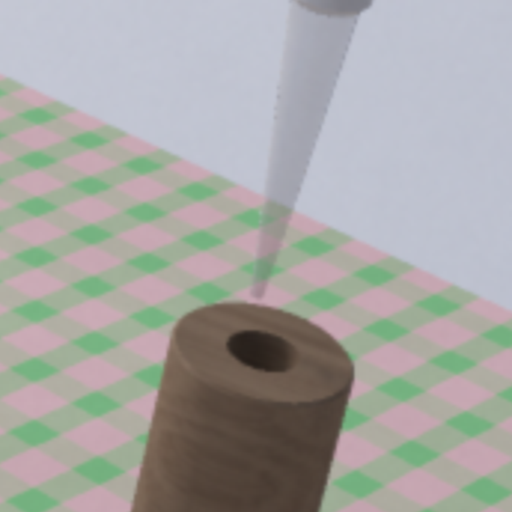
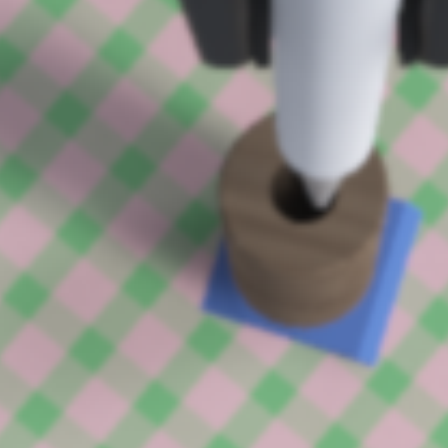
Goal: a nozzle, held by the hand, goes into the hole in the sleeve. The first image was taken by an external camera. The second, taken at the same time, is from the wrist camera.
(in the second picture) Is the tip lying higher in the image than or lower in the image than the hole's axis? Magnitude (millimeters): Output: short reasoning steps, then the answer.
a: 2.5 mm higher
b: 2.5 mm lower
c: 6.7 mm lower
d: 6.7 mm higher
Tip at (320, 201), hole at (303, 190)
Gap along the axis ≈ 5.0 mm
Pushed straight in, it lands at (320, 211)
Its miss has a component of 21.3 px toward the bottom of the picture
Scale that way ≈ 8.67 px/mm
Offset = 21.3 / 8.67 = 2.5 mm
Answer: b
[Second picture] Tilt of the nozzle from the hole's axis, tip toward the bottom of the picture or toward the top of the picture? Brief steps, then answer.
Tip at (320, 201)
50 mm back along its center line: (328, 89)
If it were straight, that would be at (327, 61)
The difference has a component of 27.8 px toward the bottom of the picture
At about 11.63 px/mm, that's 27.8 / 11.63 = 2.4 mm
Its tail end leans asin(2.4 / 50) = 3° that way, so its tip points toward the top of the picture
Answer: up
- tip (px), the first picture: (256, 295)
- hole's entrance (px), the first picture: (263, 351)
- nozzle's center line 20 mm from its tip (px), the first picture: (297, 124)
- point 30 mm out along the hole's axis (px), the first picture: (325, 99)
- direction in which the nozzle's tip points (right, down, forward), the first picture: [-0.17, 0.91, 0.37]
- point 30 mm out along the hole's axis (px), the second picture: (304, 116)
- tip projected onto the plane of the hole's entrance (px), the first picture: (247, 335)
